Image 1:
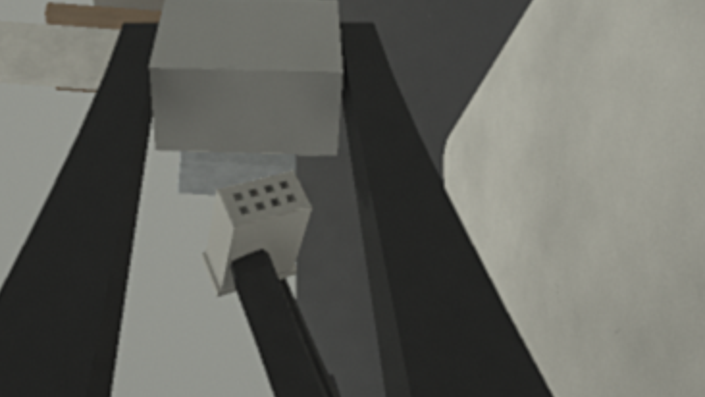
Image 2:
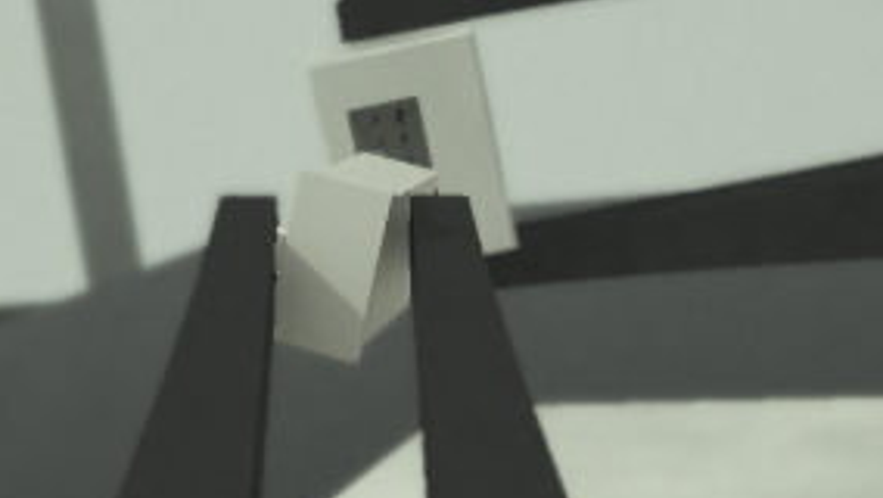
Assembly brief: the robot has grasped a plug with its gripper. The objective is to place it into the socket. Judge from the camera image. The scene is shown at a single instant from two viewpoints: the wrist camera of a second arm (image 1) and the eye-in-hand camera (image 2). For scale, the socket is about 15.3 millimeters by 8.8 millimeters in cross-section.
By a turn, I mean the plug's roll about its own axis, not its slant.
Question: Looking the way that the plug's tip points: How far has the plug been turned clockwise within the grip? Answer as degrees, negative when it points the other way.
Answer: 13

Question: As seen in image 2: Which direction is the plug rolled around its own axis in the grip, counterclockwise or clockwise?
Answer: clockwise
